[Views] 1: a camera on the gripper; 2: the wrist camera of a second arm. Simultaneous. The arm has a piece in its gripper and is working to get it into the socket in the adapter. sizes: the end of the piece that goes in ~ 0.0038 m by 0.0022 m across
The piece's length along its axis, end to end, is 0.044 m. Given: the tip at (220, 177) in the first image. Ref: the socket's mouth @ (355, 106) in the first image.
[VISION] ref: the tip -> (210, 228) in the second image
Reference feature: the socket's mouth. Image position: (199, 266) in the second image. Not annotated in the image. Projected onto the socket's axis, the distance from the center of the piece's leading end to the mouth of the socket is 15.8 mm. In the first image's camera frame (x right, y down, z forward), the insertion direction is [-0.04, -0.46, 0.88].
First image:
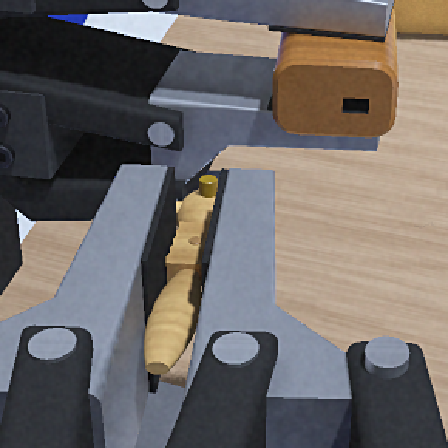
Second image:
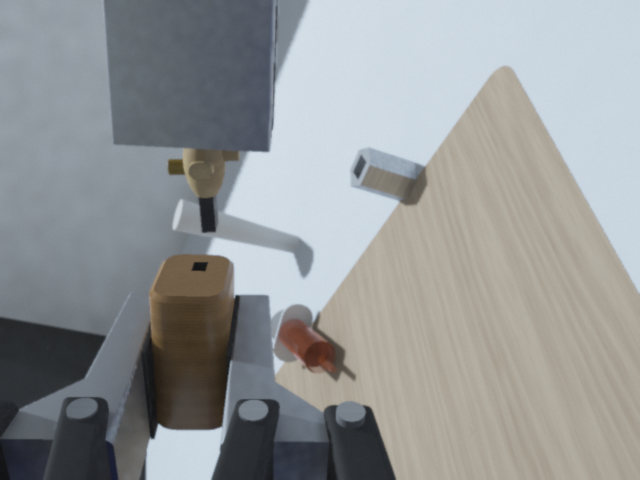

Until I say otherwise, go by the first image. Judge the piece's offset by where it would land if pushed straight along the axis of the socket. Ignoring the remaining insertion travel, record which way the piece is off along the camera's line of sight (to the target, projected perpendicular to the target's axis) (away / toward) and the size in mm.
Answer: Away, 6.7 mm
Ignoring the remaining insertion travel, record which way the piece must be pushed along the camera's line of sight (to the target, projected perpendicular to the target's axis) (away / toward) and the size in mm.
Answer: Toward, 6.7 mm
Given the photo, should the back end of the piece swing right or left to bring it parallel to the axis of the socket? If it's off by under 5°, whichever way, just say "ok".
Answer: ok
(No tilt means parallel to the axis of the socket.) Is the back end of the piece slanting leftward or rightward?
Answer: It slants leftward.
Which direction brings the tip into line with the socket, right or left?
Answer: Right
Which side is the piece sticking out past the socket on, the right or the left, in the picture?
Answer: left
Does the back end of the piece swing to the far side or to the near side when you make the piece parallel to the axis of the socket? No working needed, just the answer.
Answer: Far side
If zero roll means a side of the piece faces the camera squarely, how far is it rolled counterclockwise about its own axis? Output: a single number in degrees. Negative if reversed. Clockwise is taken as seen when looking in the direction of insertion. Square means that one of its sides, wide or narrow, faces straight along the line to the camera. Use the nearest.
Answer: +16
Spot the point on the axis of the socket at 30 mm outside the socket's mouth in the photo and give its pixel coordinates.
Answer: (352, 210)
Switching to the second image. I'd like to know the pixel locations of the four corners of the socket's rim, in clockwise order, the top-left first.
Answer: (194, 261), (208, 262), (205, 271), (191, 271)
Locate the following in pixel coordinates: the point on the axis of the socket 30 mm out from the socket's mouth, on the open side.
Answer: (195, 111)
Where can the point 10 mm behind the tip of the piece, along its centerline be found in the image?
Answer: (205, 167)
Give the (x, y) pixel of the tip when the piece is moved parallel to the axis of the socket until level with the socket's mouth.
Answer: (212, 316)
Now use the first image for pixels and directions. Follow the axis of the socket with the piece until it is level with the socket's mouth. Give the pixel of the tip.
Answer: (233, 125)
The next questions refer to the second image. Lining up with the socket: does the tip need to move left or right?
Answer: Left
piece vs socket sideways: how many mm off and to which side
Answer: 2.0 mm, right
